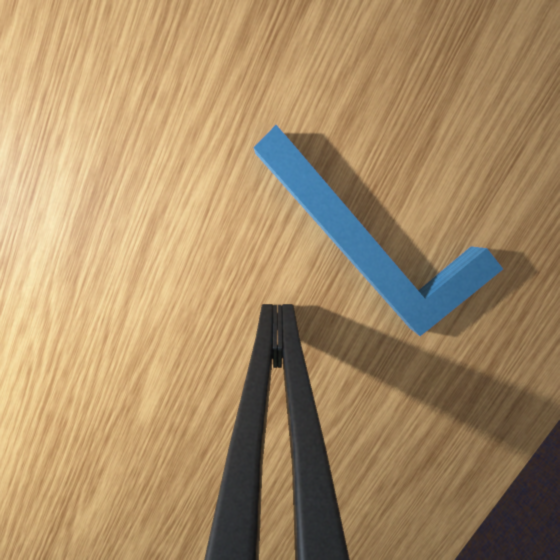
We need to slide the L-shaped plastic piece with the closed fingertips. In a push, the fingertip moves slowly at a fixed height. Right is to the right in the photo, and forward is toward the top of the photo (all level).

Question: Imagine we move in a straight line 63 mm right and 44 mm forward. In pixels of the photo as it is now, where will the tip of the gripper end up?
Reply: (385, 242)

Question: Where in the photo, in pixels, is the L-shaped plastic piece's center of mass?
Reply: (375, 248)

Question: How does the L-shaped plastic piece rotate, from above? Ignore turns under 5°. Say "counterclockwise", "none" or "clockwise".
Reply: none
